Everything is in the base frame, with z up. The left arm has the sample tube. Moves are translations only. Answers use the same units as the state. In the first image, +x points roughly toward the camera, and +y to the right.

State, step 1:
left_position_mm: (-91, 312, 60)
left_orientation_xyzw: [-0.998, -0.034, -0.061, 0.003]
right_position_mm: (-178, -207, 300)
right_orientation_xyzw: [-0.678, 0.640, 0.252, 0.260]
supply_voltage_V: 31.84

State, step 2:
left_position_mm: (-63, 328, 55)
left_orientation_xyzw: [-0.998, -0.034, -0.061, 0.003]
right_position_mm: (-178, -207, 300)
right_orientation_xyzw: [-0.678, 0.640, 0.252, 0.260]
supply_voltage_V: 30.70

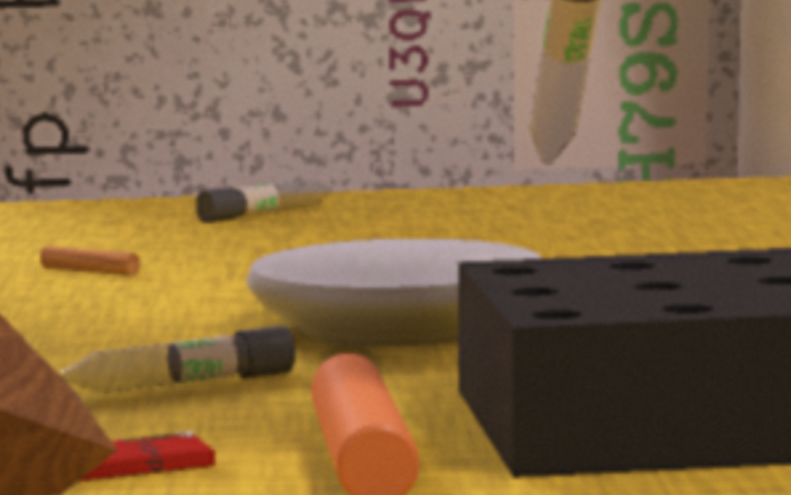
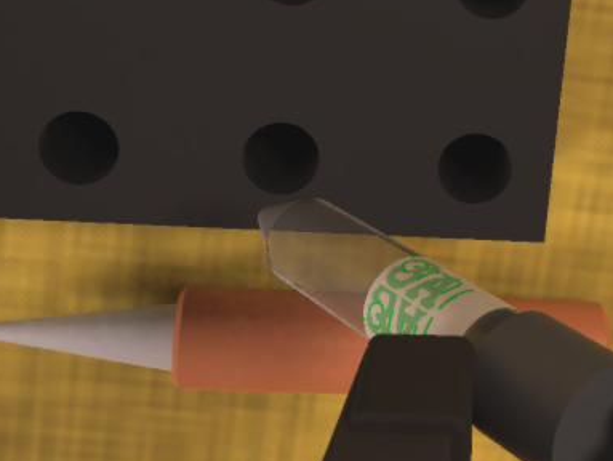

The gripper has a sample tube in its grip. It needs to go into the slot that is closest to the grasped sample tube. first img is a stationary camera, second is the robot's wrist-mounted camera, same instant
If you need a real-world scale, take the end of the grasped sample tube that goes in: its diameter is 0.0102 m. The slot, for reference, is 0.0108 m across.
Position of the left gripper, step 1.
(-91, 312, 60)
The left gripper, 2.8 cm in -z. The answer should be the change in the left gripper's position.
(0, 0, -28)
